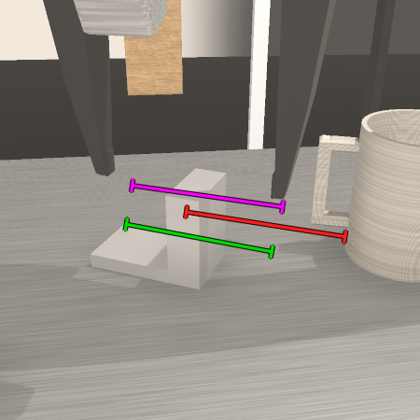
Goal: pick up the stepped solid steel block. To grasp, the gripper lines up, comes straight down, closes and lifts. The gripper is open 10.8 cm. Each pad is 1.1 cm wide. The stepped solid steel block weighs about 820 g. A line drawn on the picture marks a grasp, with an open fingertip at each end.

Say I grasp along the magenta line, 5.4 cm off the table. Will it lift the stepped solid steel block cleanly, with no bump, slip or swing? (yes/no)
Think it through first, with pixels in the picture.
Open fingertips: [132, 185] and [282, 206]
Way in: clear.
The fingers overlap it by 1.2 cm from their tips.
Width at the pads: 2.3 cm
Once gripped, the pads press on it head-on.
Weight: about 820 g
Center of mass: [181, 234], 1.5 cm horizontally from the middle of where it's gripped
The pads can hold that.
Answer: yes
